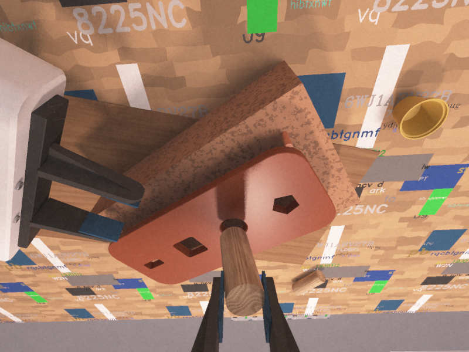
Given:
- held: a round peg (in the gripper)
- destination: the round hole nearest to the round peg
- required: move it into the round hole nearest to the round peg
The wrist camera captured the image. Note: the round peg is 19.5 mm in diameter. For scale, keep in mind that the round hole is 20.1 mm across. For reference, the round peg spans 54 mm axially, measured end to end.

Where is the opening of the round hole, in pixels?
x=233, y=228
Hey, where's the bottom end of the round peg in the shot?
x=233, y=238
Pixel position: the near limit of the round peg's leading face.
x=233, y=226
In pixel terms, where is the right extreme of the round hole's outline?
x=247, y=228
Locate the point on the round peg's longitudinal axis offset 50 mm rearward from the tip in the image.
x=244, y=293
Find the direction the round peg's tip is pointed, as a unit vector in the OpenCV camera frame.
[-0.11, -0.28, 0.95]
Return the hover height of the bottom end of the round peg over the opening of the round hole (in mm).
11.1 mm
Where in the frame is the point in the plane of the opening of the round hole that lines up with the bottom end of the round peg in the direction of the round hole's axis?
x=233, y=226
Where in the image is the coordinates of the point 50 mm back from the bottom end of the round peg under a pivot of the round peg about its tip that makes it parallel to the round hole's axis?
x=233, y=317
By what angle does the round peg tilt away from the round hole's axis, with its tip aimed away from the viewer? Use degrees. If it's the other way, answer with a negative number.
22
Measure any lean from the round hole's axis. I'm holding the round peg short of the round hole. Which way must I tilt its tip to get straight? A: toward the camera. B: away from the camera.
A
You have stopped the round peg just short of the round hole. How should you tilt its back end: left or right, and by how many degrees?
Left, 6°
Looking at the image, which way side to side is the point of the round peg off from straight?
Left
